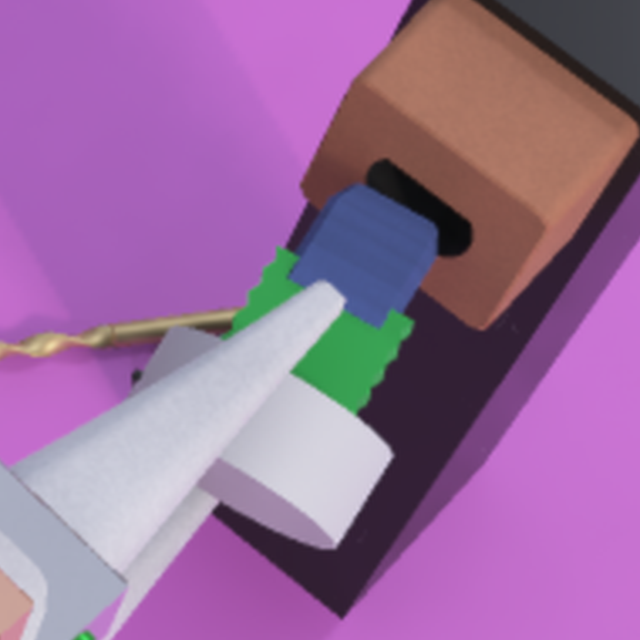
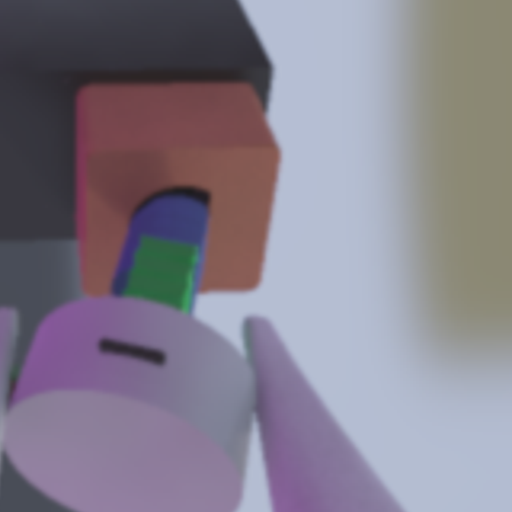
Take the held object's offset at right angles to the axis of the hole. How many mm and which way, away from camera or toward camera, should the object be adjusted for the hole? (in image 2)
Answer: 2.1 mm away from the camera.

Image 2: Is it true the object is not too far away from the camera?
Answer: Yes

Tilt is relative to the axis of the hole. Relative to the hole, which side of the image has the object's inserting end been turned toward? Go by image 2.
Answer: Right

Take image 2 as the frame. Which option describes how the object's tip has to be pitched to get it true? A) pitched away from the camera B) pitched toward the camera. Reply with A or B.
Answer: A

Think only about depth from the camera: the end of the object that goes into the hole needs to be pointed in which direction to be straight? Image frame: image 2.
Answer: Away from the camera

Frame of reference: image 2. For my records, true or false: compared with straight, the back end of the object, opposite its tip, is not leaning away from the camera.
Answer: False
